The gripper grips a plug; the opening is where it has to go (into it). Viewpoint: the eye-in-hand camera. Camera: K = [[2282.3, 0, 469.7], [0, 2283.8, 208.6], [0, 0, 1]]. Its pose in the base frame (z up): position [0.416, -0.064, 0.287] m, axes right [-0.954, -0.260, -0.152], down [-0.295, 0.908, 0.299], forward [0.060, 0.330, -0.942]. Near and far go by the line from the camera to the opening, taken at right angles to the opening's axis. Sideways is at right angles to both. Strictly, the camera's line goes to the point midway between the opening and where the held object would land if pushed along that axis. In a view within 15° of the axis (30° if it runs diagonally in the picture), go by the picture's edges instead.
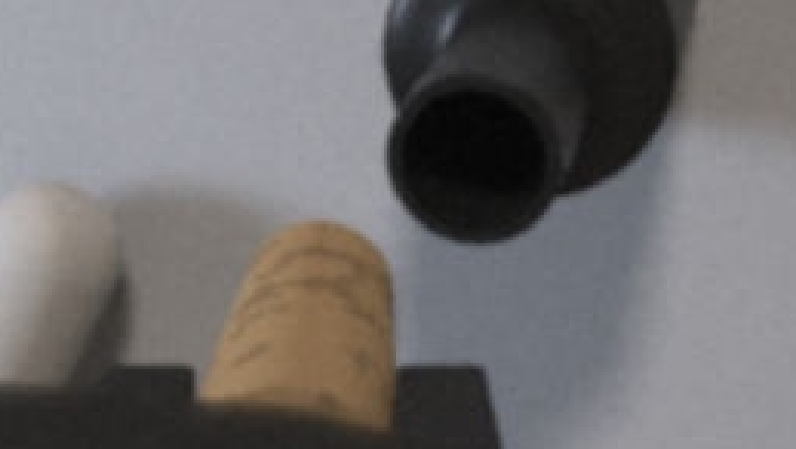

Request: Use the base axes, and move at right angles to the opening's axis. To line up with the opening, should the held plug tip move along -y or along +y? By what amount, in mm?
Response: -y, 1 mm
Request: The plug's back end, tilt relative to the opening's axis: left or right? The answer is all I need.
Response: Right
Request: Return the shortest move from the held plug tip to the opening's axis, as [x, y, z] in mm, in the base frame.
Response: [-5.1, -0.9, 0.0]
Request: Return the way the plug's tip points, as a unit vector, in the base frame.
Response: [0.15, 0.03, -0.99]
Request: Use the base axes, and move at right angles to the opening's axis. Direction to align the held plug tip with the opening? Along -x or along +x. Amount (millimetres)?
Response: -x, 5 mm
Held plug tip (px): [320, 291]
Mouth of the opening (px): [473, 161]
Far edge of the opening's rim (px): [437, 220]
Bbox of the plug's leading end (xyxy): [246, 221, 393, 359]
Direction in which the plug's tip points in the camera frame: [0.00, -0.31, 0.95]
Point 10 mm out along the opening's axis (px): [453, 198]
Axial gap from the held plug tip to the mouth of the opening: 33 mm
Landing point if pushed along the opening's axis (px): [409, 152]
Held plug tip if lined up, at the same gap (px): [397, 302]
